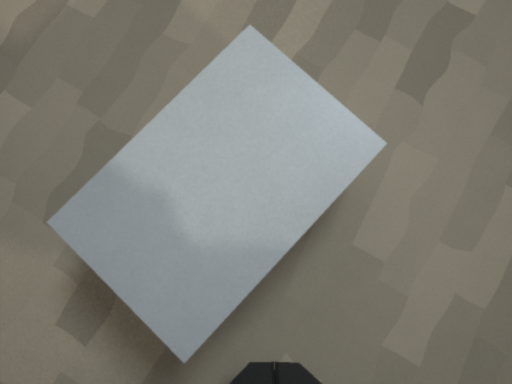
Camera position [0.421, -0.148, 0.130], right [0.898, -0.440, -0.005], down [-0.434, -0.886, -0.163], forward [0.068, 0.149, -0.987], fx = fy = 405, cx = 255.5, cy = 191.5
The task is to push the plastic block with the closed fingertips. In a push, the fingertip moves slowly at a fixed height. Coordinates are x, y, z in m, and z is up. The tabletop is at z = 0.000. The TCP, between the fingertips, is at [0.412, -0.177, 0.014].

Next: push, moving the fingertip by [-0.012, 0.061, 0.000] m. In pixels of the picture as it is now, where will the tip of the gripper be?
[144, 194]

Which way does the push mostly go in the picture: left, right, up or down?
up

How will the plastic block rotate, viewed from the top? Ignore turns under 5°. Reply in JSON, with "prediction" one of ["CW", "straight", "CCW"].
{"prediction": "CW"}

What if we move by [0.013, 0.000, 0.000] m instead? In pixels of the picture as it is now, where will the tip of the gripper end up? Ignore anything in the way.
[316, 351]

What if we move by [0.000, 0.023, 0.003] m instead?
[239, 296]
